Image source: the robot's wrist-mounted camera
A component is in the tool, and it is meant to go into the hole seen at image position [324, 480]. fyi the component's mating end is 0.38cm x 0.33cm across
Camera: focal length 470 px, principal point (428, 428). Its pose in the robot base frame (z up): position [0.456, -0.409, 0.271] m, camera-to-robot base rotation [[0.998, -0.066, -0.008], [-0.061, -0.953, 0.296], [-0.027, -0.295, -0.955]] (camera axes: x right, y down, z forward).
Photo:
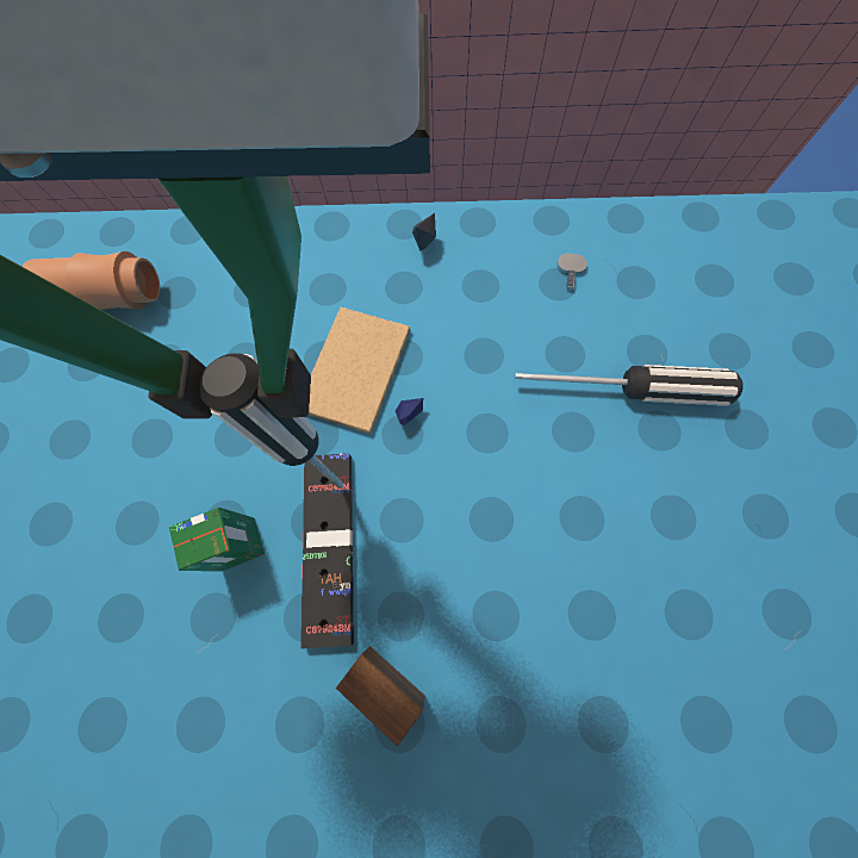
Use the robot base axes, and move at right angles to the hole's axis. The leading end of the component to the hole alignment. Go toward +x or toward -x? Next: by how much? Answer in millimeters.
-x, 11 mm

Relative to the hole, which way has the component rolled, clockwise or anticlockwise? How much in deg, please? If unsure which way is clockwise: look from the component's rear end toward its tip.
Unclear from this view: somewhere between 38° clockwise and 5° anticlockwise. A closer look or another angle would help.

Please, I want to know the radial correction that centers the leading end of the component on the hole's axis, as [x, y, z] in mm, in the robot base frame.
[-10.6, 4.7, 0.0]

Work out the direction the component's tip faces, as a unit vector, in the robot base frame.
[0.07, -0.08, -0.99]

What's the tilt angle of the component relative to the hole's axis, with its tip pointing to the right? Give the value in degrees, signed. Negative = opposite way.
4

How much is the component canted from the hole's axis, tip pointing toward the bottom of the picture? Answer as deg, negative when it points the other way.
5

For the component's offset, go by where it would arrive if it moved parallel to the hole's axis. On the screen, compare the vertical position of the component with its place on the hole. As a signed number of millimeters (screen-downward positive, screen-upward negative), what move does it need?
-4 mm
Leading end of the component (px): (340, 485)
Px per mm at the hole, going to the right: 1.7
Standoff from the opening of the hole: 6 mm
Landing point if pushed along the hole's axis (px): (342, 487)
